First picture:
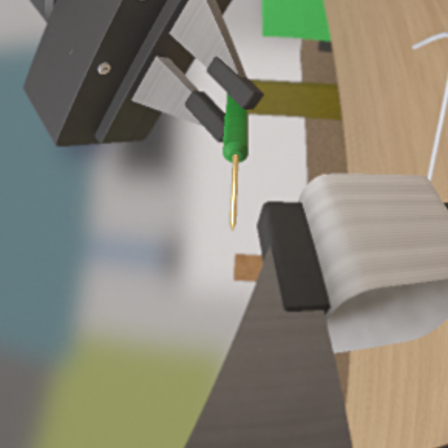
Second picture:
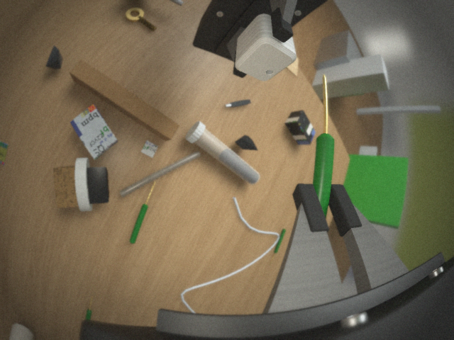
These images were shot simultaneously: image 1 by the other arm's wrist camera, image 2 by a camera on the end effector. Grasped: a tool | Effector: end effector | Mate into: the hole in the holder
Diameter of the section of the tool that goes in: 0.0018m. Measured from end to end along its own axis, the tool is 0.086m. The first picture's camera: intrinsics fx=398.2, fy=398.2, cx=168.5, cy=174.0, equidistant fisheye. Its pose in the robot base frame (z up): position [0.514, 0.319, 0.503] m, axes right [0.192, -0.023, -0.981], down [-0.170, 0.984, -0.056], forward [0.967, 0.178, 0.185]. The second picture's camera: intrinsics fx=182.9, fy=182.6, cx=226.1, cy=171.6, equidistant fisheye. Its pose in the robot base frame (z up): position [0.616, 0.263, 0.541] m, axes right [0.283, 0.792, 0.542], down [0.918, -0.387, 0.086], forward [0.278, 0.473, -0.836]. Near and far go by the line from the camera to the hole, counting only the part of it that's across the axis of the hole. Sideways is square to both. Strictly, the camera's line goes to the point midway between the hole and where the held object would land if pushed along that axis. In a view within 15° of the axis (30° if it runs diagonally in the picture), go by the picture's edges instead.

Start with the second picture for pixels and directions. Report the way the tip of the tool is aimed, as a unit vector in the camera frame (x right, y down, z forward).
[0.12, -0.99, 0.01]
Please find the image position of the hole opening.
(269, 72)
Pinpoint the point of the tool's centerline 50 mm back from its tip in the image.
(322, 180)
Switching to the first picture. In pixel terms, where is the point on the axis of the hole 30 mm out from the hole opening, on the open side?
(322, 142)
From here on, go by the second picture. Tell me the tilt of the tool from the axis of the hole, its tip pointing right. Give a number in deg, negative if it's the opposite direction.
6
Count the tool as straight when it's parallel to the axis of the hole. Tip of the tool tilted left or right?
Right
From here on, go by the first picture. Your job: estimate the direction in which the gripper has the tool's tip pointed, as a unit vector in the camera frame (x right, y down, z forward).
[-0.15, 0.63, -0.76]
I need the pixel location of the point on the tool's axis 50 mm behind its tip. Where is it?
(236, 122)
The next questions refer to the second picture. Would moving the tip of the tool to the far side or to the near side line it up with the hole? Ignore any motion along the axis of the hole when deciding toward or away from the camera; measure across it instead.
far side
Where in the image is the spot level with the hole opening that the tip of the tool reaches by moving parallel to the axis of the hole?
(320, 60)
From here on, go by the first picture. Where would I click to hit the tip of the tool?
(232, 231)
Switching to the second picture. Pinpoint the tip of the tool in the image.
(323, 74)
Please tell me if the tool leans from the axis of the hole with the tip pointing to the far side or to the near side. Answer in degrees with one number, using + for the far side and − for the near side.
-8
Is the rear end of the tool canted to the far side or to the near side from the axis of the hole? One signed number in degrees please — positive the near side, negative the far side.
-8
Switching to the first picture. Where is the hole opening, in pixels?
(359, 227)
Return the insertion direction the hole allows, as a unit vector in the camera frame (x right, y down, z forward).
[0.01, 0.67, -0.74]
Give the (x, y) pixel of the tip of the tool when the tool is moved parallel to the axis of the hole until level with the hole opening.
(237, 264)
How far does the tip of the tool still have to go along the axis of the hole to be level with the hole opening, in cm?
0.98 cm
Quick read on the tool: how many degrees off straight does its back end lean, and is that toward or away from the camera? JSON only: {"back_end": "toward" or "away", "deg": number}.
{"back_end": "away", "deg": 7}
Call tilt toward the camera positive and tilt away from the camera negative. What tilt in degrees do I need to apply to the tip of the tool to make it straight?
-7°
